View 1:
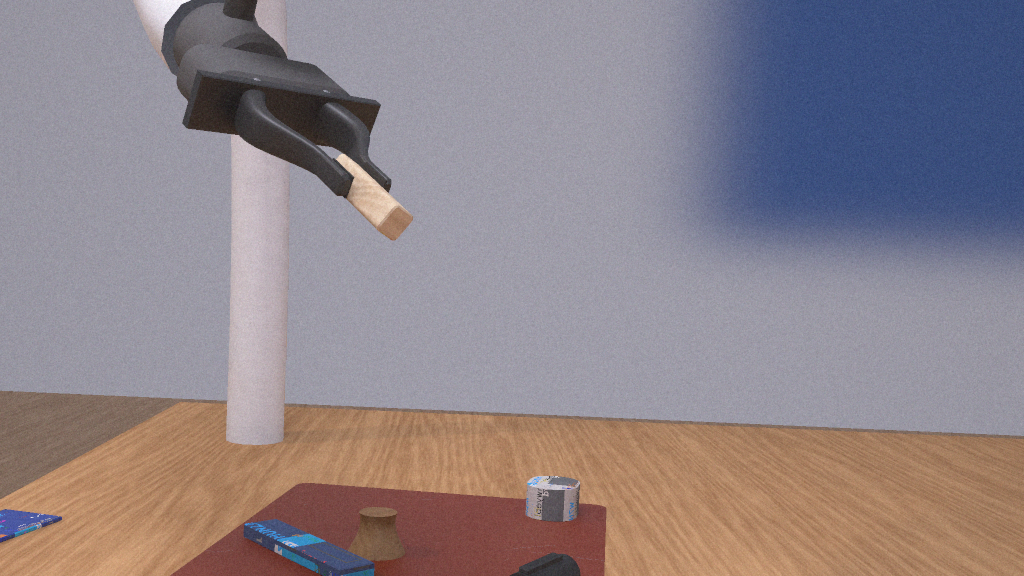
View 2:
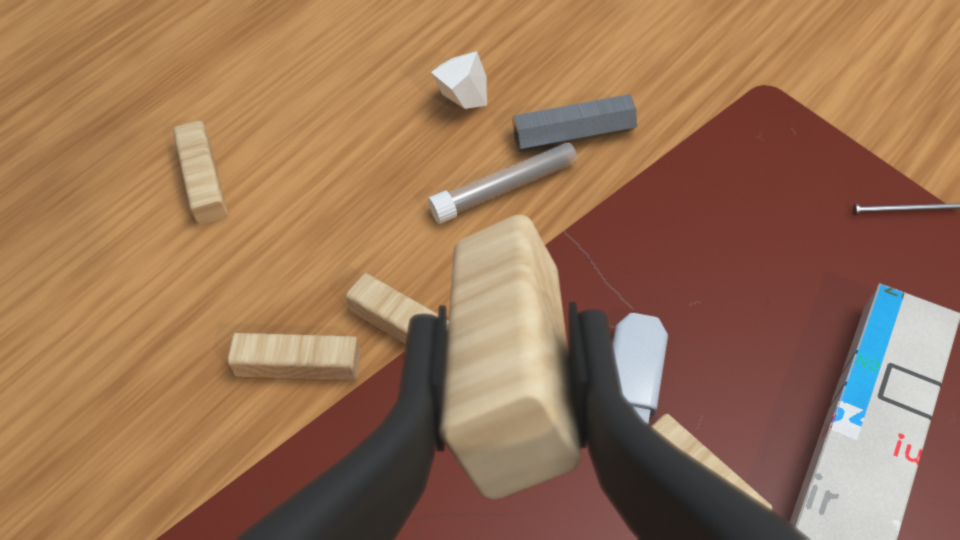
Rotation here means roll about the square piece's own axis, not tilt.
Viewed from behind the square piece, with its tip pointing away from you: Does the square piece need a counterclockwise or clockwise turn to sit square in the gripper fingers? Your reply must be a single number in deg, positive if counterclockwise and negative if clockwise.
-25
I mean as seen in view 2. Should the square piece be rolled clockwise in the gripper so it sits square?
Yes
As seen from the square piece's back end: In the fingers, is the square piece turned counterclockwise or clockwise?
Counterclockwise
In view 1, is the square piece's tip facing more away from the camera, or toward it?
Toward
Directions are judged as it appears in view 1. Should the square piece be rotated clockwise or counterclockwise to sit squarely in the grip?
Counterclockwise
